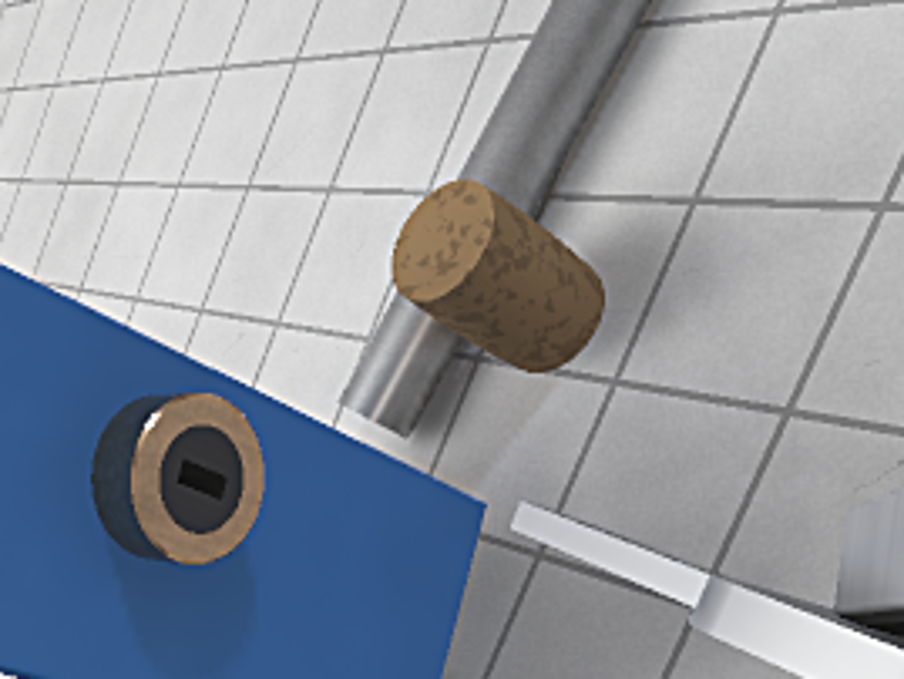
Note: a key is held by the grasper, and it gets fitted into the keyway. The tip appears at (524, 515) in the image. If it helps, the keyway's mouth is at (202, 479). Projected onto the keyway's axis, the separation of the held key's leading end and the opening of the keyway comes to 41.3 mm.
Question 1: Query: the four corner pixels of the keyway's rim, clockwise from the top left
(182, 458), (227, 477), (221, 500), (176, 482)
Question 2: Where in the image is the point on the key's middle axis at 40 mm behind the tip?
(875, 658)
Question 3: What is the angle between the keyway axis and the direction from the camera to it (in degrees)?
38°
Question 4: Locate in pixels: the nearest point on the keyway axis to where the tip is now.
(475, 487)
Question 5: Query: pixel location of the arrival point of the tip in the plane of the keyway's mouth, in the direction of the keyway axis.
(249, 501)
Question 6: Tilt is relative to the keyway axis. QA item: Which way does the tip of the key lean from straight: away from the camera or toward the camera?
The tip leans 15° away from the camera.
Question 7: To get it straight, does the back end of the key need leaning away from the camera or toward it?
Away from the camera
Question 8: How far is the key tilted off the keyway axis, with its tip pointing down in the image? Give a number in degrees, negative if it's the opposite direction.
-12
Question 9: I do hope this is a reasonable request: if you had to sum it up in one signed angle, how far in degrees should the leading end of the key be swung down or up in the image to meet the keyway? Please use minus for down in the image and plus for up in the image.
-12°
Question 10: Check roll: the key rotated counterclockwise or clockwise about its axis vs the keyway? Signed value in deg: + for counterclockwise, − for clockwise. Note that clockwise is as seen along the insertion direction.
5
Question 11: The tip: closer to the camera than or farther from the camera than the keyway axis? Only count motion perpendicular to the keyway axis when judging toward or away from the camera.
Farther
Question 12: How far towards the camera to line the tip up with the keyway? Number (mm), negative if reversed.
8
